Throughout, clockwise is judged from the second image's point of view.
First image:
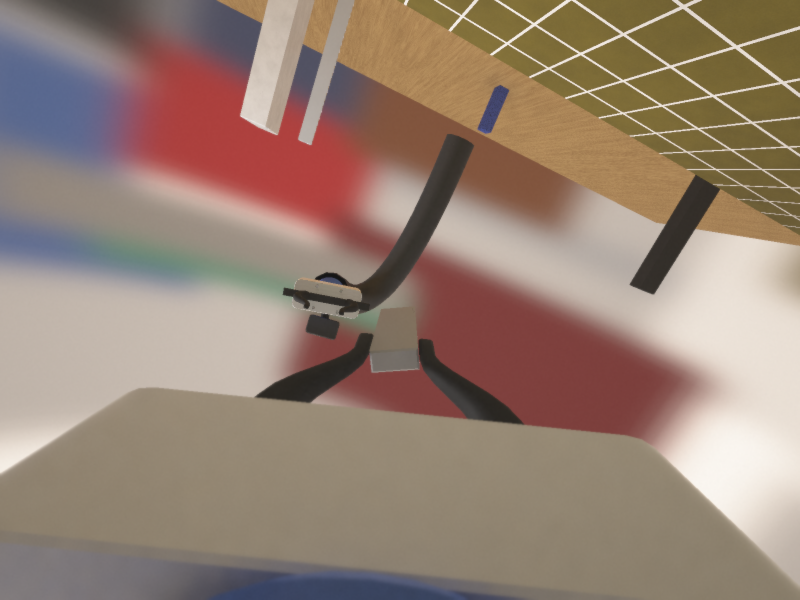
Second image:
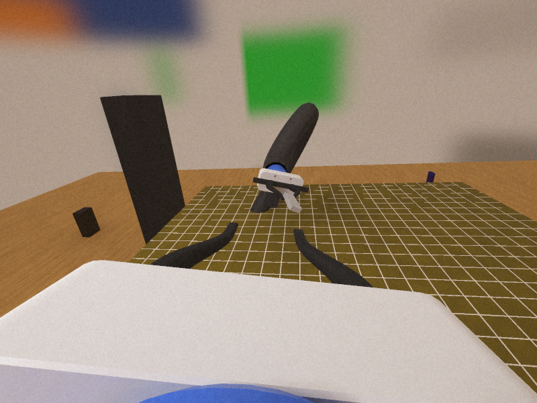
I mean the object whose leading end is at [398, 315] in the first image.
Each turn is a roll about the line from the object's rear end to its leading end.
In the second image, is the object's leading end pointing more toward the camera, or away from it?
Toward
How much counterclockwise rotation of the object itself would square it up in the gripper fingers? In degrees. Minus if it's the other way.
10
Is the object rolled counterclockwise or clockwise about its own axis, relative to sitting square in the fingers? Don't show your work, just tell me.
Clockwise
